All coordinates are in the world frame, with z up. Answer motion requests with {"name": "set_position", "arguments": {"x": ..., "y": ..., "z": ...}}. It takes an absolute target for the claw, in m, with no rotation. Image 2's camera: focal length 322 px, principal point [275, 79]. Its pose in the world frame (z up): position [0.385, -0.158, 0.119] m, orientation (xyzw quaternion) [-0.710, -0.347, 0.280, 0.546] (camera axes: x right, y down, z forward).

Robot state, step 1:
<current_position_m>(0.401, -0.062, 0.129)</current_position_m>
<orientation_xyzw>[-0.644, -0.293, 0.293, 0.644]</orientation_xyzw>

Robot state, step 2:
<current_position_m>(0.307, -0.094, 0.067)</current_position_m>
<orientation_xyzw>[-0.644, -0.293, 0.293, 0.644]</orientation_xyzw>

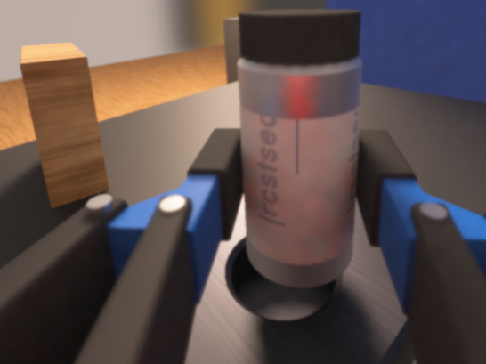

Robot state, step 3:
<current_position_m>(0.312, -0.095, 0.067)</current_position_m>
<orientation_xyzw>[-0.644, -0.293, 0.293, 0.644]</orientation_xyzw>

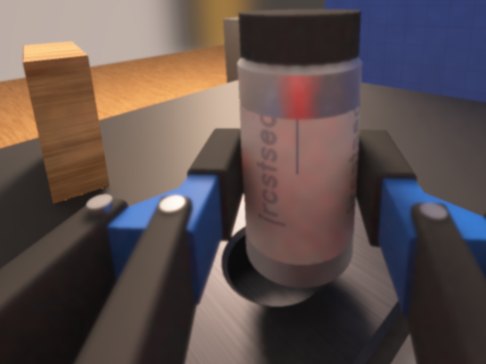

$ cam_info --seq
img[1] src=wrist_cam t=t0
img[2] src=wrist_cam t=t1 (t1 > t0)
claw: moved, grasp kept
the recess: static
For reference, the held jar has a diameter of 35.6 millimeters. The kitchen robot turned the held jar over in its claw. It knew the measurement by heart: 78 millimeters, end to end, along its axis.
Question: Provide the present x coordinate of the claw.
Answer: 0.312

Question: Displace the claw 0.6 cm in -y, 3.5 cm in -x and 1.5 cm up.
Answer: {"name": "set_position", "arguments": {"x": 0.277, "y": -0.101, "z": 0.082}}

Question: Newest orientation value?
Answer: [-0.644, -0.293, 0.293, 0.644]
